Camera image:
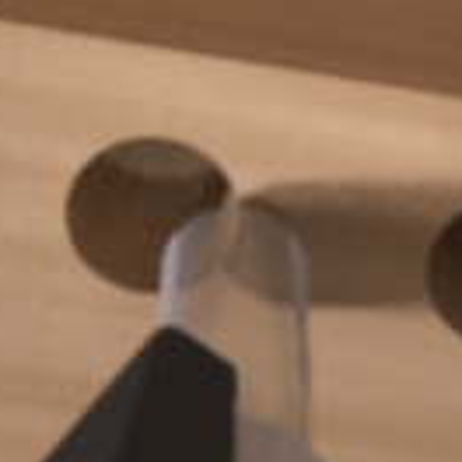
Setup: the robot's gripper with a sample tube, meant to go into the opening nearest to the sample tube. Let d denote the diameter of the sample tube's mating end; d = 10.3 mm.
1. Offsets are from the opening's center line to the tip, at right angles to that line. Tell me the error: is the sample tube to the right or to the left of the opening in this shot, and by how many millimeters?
To the right, 6 millimeters
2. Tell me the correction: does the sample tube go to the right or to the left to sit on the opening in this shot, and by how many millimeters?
To the left, 6 millimeters
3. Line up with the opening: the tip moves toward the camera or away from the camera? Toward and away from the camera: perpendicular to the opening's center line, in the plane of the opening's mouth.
Toward
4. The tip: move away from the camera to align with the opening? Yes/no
No
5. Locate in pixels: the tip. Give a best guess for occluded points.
x=235, y=266
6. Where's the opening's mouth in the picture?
x=152, y=216
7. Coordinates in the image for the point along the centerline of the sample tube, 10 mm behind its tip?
x=233, y=331
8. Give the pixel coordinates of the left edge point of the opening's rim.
x=64, y=209
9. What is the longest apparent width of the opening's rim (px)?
175 px
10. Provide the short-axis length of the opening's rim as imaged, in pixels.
156 px
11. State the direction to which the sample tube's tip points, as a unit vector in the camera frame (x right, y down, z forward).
[-0.05, -0.43, 0.90]
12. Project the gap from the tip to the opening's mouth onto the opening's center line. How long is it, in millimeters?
4 mm
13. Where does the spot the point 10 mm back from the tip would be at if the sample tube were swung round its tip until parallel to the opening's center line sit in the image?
x=232, y=331
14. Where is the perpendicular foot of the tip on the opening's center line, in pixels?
x=150, y=238
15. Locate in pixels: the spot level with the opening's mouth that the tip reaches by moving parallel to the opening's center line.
x=236, y=244
